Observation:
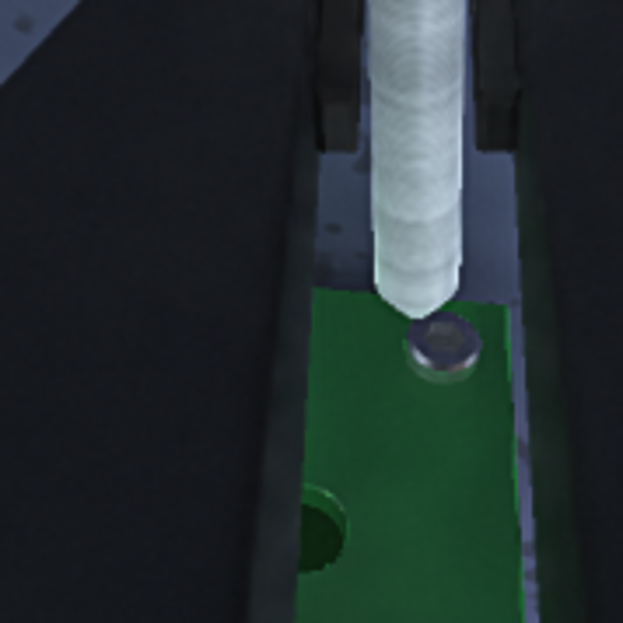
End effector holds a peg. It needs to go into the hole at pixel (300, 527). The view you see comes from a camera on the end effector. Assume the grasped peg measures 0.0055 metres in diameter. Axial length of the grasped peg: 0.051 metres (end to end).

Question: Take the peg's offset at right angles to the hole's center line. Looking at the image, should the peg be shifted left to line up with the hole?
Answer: Yes
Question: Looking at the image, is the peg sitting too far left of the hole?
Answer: No
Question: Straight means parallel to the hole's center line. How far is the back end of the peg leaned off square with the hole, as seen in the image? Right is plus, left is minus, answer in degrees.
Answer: -8.1°
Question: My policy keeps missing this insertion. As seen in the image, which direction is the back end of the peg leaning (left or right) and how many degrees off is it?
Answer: Left, 8.1 degrees
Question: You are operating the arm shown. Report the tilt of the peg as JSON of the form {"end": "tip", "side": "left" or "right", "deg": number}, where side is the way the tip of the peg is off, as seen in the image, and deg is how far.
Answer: {"end": "tip", "side": "right", "deg": 8.1}
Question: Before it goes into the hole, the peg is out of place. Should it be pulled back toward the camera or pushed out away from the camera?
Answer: Pulled back
